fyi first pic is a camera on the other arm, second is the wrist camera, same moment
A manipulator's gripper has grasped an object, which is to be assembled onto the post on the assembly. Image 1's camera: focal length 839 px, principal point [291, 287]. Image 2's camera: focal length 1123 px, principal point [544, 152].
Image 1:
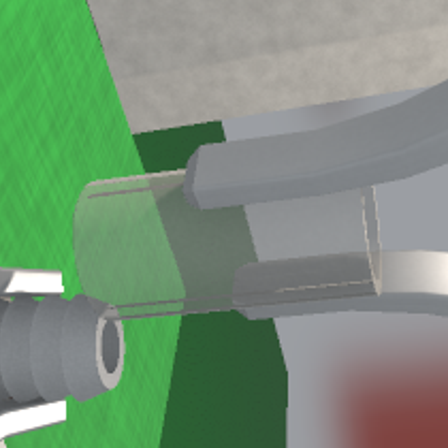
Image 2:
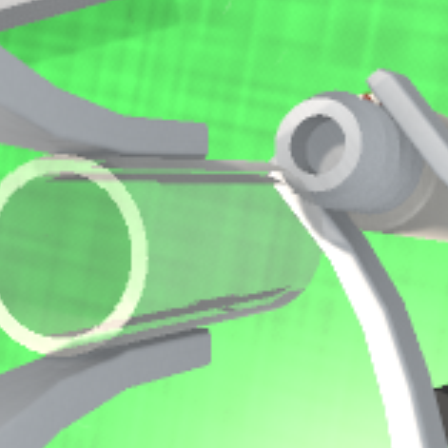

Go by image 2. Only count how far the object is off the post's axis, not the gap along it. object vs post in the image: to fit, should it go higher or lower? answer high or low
high

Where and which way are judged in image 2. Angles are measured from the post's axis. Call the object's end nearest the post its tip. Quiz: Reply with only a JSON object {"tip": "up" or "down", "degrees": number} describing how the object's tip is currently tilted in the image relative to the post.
{"tip": "up", "degrees": 5}

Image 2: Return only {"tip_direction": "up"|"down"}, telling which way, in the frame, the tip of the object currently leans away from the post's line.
{"tip_direction": "up"}

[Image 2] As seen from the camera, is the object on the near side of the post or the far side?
far
